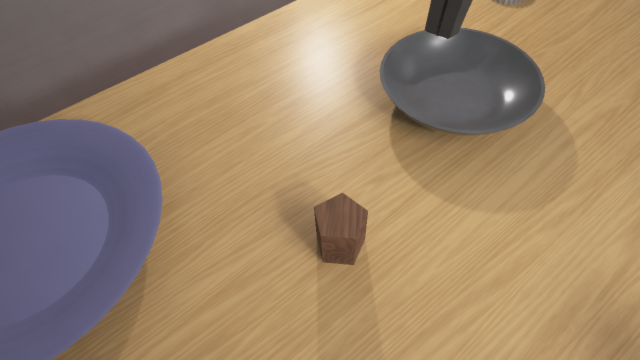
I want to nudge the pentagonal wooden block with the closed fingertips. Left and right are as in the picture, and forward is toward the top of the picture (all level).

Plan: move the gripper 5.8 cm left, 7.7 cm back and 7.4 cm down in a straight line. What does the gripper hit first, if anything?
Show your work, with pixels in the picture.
Path of the gripper's tip: (440, 33) to (336, 228)
Height above the table: 12.5 cm to 5.2 cm
Nothing is in the way.
Answer: Nothing
